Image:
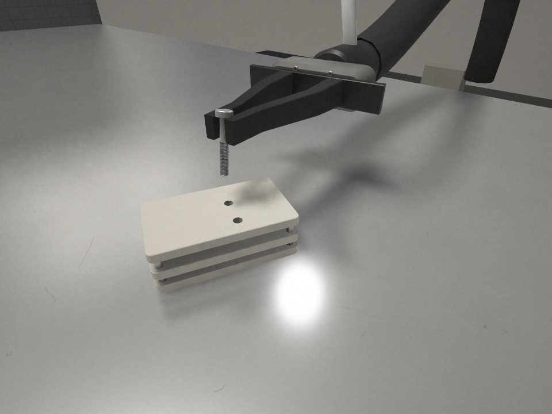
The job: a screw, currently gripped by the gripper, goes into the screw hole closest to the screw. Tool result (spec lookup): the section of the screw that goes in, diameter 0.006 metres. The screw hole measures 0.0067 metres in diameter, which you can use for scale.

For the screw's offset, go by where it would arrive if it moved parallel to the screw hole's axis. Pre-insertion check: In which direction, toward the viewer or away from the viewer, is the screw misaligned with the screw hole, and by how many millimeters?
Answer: Toward the viewer, 3.4 mm
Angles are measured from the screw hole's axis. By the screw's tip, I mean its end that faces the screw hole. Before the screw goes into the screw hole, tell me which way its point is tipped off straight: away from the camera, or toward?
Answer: Toward
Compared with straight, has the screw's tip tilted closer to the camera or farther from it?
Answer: Closer to the camera.
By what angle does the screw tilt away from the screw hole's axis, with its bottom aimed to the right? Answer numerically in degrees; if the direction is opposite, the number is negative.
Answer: -6
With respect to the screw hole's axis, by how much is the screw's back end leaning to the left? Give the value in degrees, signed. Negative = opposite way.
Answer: -6
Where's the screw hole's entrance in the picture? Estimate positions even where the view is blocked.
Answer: x=228, y=203
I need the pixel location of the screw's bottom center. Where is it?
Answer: x=224, y=175
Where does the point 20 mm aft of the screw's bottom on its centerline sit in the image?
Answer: x=224, y=145
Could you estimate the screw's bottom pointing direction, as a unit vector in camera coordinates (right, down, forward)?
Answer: [-0.06, 0.92, 0.40]
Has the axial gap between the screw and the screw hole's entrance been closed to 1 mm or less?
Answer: No
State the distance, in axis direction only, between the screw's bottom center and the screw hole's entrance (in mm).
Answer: 25.4
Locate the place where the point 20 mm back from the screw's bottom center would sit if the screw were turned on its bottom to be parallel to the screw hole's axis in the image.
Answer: x=221, y=147
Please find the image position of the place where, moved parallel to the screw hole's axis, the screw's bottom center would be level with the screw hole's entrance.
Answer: x=227, y=205
